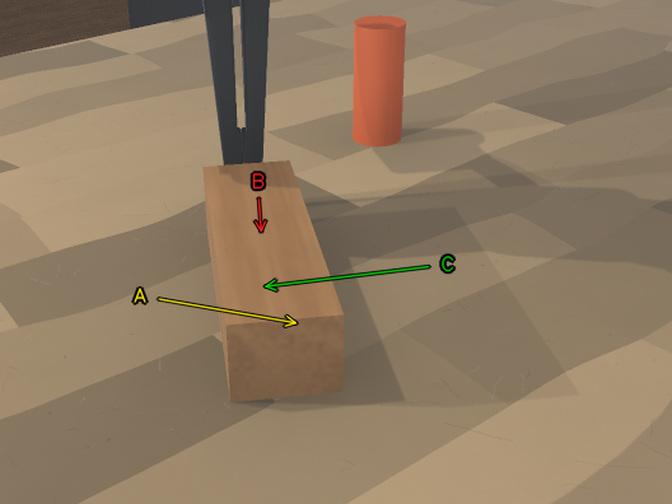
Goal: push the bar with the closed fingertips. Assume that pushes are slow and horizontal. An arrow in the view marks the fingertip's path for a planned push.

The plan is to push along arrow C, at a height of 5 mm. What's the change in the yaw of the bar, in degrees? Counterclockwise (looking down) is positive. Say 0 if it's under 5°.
0
